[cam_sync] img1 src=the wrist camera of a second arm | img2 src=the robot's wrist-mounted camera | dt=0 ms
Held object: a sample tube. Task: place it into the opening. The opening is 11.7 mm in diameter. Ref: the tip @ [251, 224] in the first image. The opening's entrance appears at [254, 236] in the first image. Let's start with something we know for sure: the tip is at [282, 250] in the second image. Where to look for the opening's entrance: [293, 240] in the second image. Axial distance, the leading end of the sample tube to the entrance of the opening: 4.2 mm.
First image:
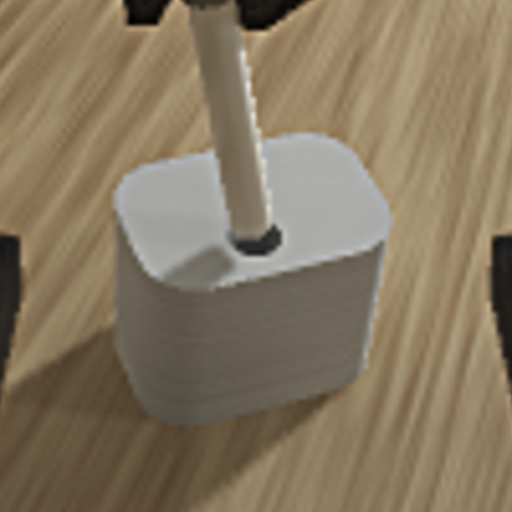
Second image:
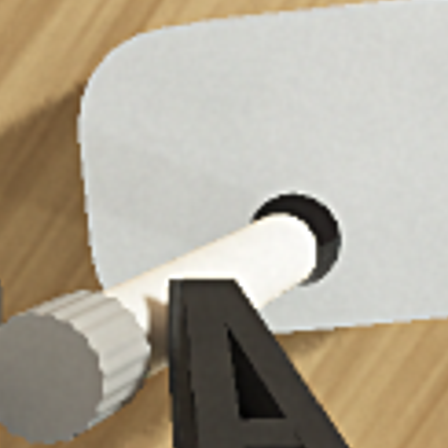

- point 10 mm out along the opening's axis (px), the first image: [257, 201]
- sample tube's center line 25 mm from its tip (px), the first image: [235, 138]
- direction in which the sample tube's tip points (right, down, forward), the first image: [0.12, 0.81, 0.57]
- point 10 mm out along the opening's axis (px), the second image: [287, 253]
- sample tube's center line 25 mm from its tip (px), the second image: [220, 284]
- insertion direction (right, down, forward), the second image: [0.19, 0.05, 0.98]
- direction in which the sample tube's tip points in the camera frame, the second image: [0.37, 0.05, 0.93]
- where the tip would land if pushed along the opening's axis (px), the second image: [285, 245]
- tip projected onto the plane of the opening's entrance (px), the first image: [250, 238]

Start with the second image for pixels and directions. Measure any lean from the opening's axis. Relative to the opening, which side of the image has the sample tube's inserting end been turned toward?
Right

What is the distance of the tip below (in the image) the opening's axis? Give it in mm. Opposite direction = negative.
+0.5

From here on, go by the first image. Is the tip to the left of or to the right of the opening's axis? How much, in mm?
0.8 mm left

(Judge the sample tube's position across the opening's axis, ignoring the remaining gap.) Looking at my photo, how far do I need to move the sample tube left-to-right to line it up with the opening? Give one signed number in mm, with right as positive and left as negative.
+0.8 mm
